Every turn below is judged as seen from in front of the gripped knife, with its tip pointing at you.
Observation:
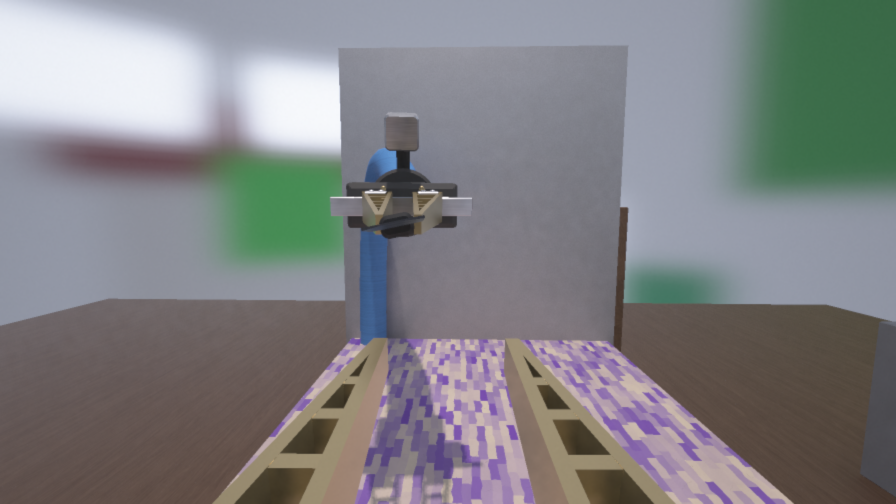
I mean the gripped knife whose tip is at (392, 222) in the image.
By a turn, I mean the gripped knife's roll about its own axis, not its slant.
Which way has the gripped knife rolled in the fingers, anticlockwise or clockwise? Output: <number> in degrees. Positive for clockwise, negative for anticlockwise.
-12
